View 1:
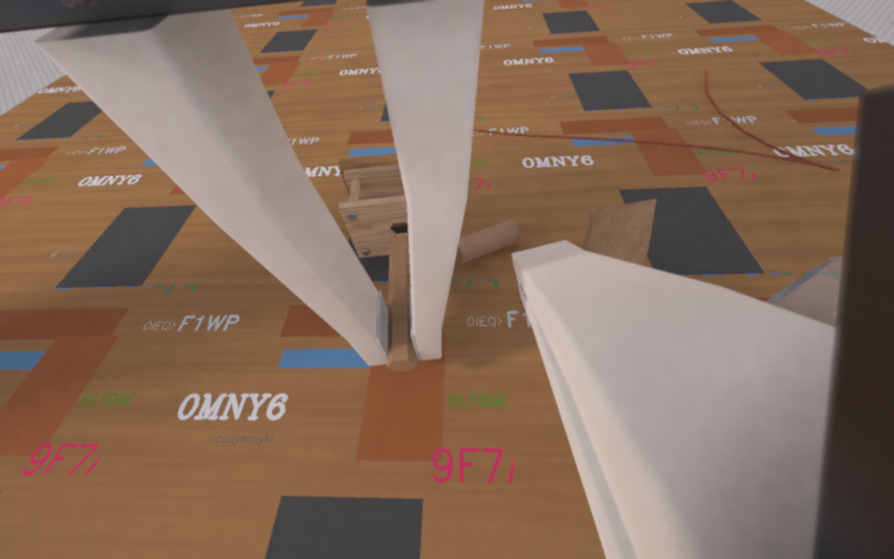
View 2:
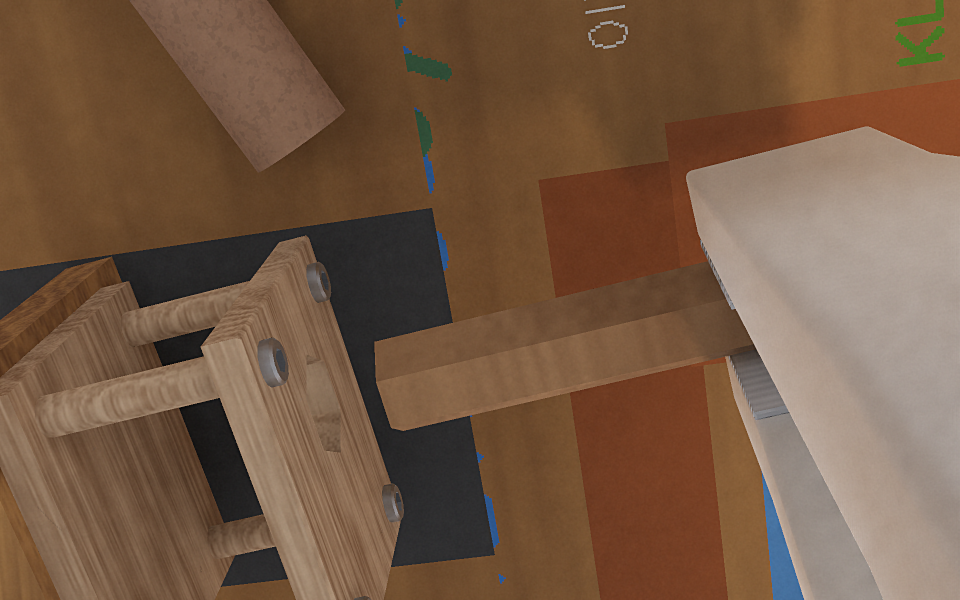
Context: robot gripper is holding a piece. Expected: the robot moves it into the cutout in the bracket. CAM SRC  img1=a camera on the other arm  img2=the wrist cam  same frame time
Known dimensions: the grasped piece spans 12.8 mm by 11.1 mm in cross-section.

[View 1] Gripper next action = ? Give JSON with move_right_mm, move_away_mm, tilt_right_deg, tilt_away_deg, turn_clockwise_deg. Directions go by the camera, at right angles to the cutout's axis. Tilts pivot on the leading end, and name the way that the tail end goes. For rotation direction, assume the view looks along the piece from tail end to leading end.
{"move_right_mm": -0.3, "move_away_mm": 0.0, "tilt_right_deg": 0, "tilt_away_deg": 0, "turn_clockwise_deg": 0}
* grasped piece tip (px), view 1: [401, 242]
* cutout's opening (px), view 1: [400, 231]
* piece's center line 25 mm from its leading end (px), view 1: [401, 279]
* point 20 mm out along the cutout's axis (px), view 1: [401, 258]
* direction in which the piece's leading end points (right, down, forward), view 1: [-0.08, -0.80, 0.60]
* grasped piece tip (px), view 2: [389, 386]
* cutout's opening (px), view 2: [324, 404]
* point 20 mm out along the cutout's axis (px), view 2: [473, 369]
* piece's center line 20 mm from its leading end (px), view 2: [540, 351]
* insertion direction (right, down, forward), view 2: [-0.96, 0.23, 0.13]
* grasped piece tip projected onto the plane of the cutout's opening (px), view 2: [323, 402]
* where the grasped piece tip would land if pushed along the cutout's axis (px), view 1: [401, 231]

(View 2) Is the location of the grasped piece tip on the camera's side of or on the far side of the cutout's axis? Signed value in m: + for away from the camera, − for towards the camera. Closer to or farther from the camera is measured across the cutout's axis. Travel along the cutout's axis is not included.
-0.0001
